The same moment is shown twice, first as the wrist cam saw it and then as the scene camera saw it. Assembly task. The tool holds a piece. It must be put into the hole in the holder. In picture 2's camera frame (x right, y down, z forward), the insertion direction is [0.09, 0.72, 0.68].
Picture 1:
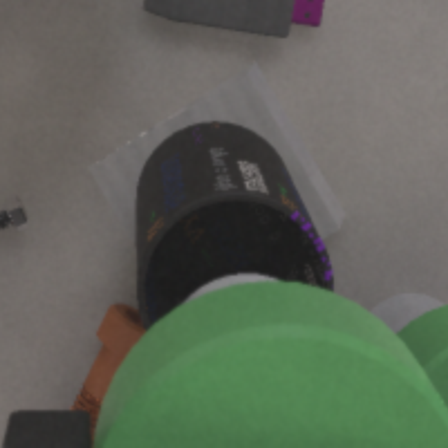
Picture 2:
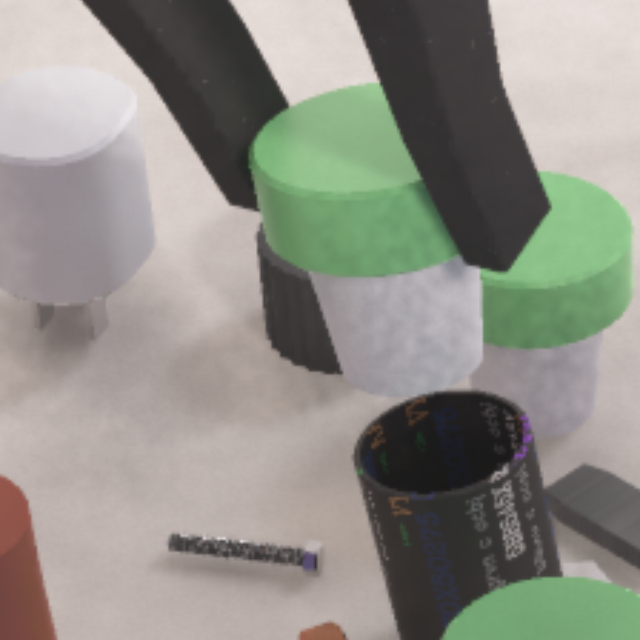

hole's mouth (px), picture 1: (235,290)
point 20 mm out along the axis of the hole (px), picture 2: (421,354)

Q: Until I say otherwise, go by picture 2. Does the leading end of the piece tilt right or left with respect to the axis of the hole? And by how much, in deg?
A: left, 3°
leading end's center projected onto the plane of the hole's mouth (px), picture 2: (434,448)

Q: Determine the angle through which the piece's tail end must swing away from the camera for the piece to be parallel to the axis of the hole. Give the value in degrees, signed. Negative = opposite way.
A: -4
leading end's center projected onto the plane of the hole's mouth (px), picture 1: (234,302)

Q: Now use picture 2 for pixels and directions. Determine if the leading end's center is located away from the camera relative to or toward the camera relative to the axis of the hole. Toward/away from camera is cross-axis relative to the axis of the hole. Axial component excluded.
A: toward

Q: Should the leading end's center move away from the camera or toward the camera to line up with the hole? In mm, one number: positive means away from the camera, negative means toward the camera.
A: 1.4
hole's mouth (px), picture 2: (442,442)
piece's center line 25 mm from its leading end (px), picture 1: (265,441)
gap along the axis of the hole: 20.2 mm
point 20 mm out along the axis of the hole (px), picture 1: (248,346)
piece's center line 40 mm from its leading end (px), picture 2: (376,160)
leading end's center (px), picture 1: (247,361)
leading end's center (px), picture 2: (412,359)
